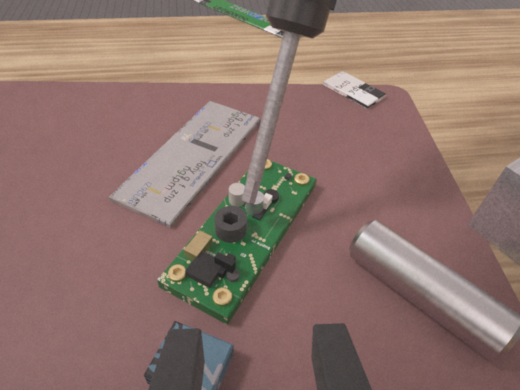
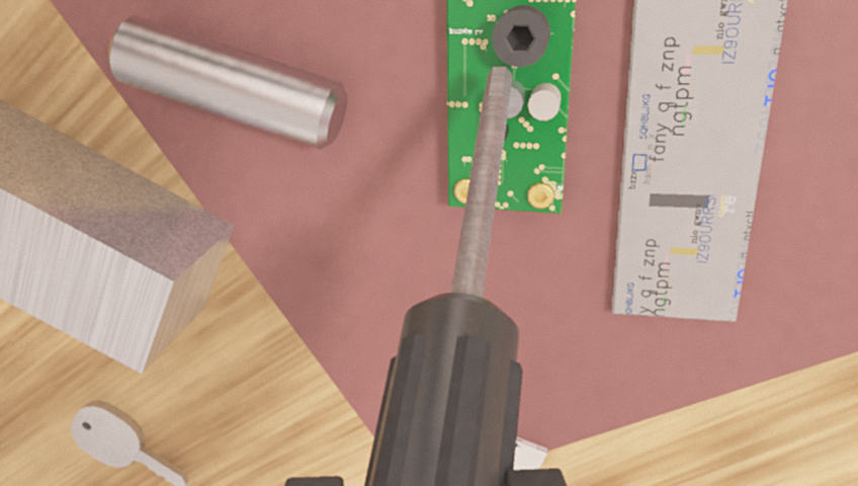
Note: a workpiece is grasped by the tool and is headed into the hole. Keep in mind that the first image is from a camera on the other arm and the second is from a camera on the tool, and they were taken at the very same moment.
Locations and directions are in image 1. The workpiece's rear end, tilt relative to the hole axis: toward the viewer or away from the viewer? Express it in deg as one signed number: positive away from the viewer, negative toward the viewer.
25

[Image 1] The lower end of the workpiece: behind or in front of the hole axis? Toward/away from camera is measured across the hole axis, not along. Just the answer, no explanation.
behind

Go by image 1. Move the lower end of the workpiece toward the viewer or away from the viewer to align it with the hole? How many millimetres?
toward, 4.3 mm

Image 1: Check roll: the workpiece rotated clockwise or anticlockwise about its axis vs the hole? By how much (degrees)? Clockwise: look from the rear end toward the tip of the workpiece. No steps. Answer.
0°

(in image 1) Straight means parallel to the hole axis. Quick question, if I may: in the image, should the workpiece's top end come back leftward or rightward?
It should come back 13° leftward.

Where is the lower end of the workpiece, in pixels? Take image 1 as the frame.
(248, 201)

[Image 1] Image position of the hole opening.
(230, 217)

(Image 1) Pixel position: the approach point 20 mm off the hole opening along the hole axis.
(230, 182)

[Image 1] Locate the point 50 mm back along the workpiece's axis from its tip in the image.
(281, 73)

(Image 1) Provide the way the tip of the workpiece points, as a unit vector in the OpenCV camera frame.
[-0.25, 0.90, 0.35]

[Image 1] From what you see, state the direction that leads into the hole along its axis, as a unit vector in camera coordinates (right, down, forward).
[-0.04, 0.68, 0.73]

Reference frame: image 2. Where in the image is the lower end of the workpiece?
(500, 74)

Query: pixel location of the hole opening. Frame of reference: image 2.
(520, 38)

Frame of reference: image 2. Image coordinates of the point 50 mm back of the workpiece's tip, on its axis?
(473, 251)

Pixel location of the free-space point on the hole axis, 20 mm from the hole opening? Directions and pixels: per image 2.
(510, 56)

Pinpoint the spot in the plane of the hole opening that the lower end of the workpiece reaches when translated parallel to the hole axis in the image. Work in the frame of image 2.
(502, 69)

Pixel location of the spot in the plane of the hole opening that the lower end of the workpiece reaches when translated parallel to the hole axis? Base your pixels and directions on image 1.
(247, 209)

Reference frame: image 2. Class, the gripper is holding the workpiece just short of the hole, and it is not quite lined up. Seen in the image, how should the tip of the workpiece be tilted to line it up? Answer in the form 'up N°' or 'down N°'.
down 28°

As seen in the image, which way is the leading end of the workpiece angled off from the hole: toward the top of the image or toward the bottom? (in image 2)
top

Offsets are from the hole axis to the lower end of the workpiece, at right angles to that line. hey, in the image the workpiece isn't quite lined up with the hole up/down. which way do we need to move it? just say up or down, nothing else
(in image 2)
up

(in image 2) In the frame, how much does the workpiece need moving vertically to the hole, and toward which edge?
7.2 mm, toward the top edge
